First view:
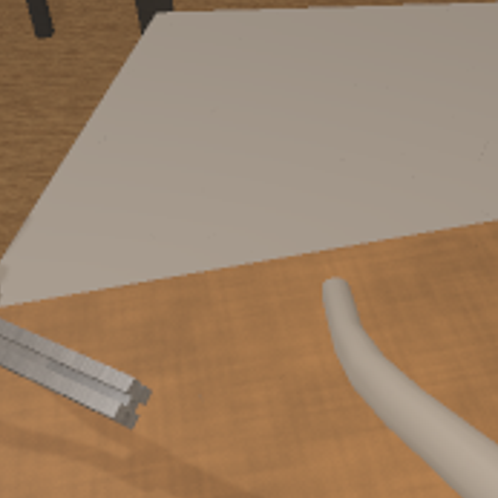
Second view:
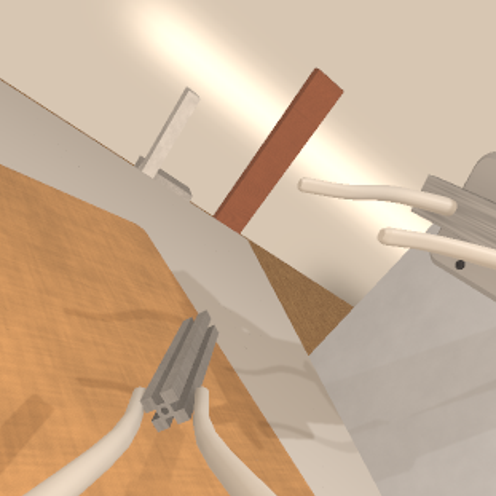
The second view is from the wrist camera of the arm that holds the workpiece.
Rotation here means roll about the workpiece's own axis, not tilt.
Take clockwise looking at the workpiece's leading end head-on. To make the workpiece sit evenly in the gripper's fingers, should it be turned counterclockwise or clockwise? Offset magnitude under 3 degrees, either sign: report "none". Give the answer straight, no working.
counterclockwise
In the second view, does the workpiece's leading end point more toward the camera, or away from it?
away
